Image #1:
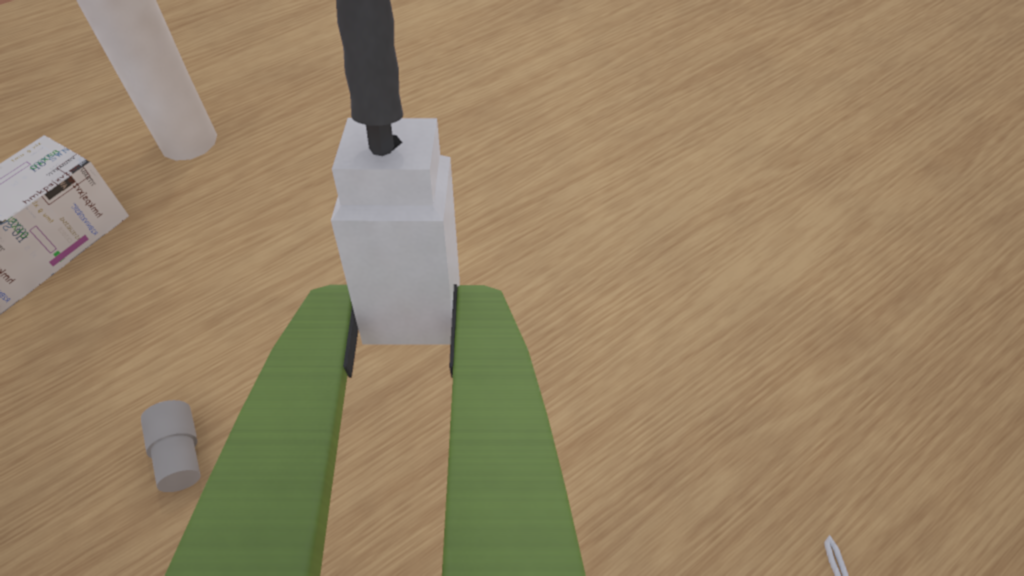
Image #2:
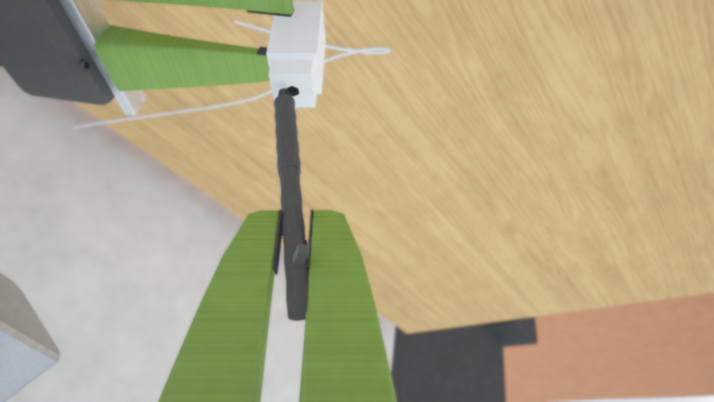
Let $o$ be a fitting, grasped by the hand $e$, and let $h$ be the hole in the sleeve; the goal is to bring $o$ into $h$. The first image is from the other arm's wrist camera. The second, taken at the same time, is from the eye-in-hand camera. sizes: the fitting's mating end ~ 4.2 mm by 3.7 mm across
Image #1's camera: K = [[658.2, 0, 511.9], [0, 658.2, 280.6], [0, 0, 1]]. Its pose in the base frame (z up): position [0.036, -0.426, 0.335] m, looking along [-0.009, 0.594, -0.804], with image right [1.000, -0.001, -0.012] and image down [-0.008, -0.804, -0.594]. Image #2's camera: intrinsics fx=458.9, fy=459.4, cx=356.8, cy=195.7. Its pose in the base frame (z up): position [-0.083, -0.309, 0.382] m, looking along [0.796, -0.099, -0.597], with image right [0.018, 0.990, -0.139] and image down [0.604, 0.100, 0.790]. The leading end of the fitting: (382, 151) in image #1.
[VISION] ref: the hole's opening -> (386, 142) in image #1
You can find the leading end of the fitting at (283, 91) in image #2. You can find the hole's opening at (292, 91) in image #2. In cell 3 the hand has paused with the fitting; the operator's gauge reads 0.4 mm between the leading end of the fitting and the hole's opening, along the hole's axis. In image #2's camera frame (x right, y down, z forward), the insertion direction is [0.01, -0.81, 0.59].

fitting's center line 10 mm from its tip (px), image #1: (373, 86)
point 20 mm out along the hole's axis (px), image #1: (366, 13)
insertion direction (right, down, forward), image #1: [-0.01, 0.69, 0.72]
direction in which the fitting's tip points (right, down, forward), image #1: [-0.01, 0.79, 0.61]
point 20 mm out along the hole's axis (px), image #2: (286, 135)
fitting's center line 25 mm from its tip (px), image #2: (287, 147)
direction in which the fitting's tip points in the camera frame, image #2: [-0.14, -0.80, 0.59]
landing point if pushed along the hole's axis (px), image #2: (283, 90)
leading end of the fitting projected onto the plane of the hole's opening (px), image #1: (382, 153)
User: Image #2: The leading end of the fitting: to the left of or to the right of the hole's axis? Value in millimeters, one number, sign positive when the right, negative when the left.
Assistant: -2.9
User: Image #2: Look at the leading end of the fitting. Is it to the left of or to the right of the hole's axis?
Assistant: left
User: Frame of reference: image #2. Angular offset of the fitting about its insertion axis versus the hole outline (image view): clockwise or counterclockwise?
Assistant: clockwise
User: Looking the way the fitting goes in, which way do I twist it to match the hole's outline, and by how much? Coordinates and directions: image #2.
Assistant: Counterclockwise, 19°
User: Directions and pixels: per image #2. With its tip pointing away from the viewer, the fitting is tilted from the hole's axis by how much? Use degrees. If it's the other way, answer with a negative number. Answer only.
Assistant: 2
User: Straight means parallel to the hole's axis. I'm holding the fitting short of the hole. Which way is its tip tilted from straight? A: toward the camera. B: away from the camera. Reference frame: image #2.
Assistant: B
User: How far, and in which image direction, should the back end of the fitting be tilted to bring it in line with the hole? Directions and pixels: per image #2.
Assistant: 8° to the left
